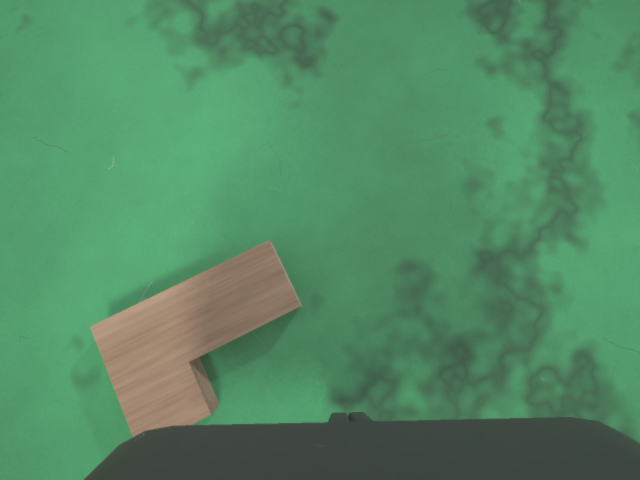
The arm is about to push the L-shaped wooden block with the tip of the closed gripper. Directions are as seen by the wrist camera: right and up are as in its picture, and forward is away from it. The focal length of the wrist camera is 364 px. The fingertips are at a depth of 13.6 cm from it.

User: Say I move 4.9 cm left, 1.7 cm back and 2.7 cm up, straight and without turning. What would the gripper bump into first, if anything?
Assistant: Nothing
